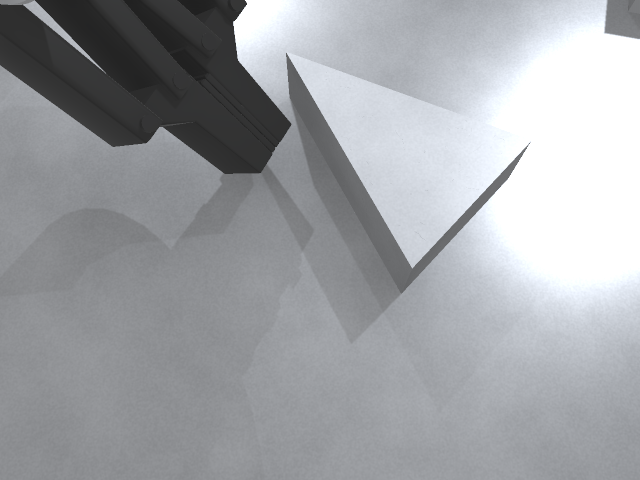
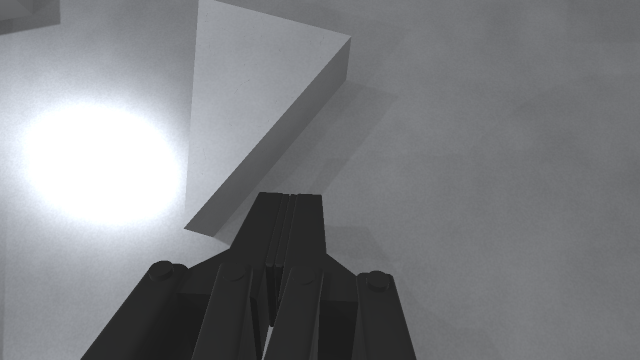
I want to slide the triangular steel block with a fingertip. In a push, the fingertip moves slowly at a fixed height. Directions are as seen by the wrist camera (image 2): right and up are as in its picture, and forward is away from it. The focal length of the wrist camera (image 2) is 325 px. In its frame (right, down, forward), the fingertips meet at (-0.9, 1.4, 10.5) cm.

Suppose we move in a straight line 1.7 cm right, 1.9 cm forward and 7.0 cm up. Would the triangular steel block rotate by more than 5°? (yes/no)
yes

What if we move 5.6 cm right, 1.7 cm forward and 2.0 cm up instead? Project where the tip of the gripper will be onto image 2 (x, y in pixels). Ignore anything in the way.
(444, 162)
